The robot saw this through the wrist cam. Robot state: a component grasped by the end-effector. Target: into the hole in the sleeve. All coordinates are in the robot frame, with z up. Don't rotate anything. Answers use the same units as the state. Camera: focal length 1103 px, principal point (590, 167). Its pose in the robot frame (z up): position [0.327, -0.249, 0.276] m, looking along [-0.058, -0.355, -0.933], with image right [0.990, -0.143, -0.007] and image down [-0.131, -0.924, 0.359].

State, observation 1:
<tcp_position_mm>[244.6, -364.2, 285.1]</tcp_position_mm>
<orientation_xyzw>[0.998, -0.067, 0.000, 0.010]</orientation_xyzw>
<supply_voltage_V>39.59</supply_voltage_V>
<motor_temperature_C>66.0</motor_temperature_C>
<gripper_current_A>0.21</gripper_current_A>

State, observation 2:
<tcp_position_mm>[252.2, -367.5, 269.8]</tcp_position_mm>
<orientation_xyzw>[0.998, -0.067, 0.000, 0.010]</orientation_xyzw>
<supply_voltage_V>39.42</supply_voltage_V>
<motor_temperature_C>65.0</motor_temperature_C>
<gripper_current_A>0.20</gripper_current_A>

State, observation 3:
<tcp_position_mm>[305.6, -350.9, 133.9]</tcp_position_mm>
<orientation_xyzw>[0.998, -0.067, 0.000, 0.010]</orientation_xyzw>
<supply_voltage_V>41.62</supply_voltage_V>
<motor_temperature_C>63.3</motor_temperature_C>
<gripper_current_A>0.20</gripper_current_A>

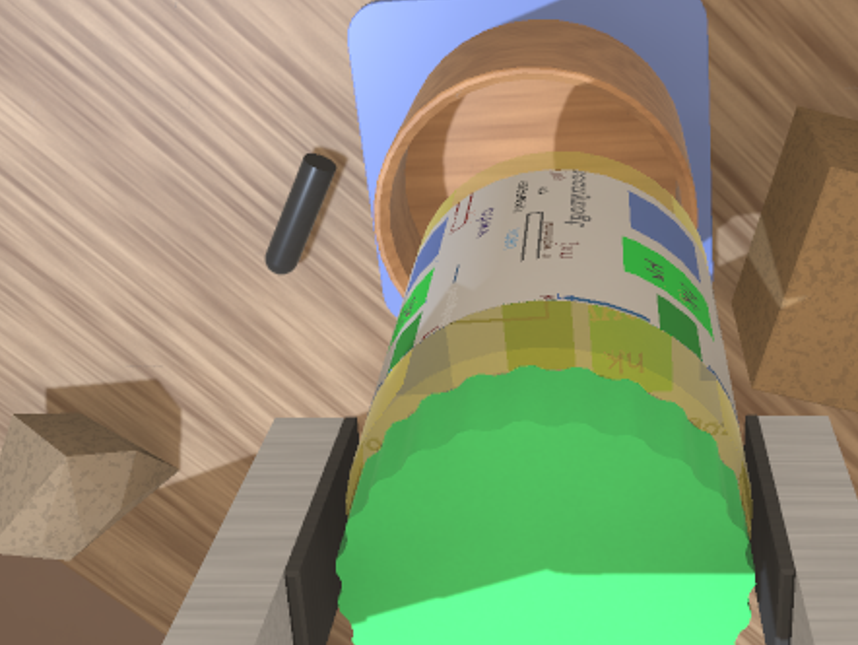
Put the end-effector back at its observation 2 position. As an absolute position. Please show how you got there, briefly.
Now at [305.6, -350.9, 133.9]
Move by [-53.4, -16.6, 135.9]
x: 305.6 - 53.4 = 252.2
y: -350.9 - 16.6 = -367.5
z: 133.9 + 135.9 = 269.8
Answer: [252.2, -367.5, 269.8]
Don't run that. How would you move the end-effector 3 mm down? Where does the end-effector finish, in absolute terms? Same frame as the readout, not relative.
[305.6, -350.9, 130.9]
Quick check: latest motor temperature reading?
63.3 C
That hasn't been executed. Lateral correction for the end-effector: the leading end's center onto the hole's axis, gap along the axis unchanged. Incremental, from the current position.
[-6.8, 1.0, 0.0]
